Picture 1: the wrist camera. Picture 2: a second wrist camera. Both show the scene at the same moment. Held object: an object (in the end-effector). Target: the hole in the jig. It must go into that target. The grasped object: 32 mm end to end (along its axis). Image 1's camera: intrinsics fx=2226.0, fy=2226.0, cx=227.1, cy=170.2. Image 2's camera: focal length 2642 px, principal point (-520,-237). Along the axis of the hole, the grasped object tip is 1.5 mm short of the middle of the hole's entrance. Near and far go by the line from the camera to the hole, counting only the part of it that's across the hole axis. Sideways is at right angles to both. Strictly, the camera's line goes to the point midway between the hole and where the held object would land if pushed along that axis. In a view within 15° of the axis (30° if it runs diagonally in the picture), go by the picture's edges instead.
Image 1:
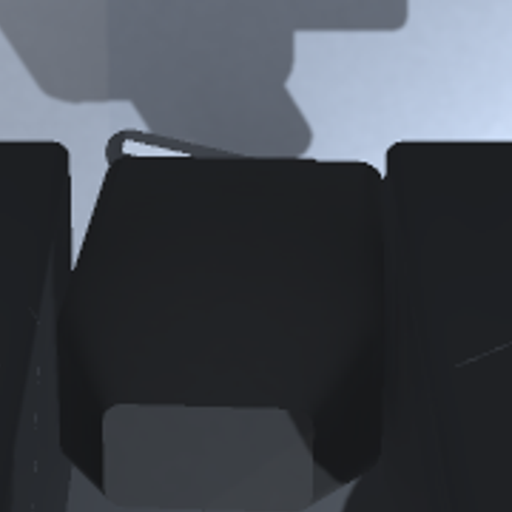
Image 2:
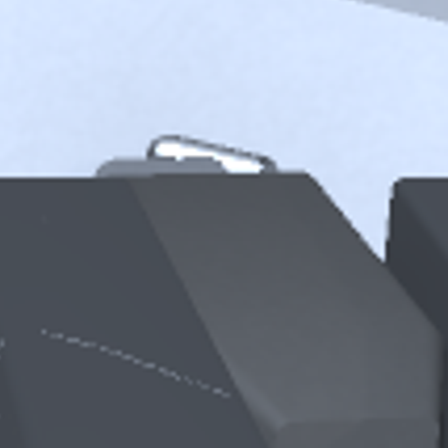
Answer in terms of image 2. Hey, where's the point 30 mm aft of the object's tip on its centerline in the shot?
(341,440)
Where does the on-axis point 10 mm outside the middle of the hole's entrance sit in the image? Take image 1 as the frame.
(178,239)
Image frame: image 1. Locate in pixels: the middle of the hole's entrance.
(182,165)
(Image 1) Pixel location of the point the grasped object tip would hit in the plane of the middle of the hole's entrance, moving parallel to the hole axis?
(252,166)
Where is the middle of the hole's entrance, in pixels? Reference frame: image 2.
(212,165)
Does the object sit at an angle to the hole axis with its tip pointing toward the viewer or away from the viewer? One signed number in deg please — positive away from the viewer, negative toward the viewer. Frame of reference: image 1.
+1
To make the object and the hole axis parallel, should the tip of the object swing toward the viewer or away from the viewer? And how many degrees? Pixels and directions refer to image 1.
toward, 1 degree
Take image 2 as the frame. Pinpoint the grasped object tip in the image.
(158,174)
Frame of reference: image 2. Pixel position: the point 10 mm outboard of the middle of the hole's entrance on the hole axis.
(258,238)
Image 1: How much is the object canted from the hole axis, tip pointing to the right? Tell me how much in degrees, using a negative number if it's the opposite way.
+4
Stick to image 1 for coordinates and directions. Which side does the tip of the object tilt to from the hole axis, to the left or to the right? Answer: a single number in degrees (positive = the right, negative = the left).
+4
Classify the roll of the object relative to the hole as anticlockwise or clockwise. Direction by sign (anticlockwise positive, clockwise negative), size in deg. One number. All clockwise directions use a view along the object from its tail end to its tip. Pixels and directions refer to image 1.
+14
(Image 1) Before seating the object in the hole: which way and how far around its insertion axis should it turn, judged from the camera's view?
clockwise 14°
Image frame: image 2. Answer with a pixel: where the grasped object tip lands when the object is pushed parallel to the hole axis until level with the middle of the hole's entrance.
(152,164)
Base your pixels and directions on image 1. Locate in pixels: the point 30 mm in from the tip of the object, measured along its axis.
(211,438)
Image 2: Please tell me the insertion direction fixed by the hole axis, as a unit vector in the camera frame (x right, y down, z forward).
[0.00, -0.28, 0.96]
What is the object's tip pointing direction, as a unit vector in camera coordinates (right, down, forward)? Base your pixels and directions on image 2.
[-0.07, -0.30, 0.95]
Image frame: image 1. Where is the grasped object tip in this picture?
(252,176)
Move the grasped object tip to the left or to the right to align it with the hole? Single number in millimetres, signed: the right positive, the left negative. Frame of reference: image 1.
-3.7
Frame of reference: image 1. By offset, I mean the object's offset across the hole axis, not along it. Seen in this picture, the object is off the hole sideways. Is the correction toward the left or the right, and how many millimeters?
Toward the left, 3.7 mm
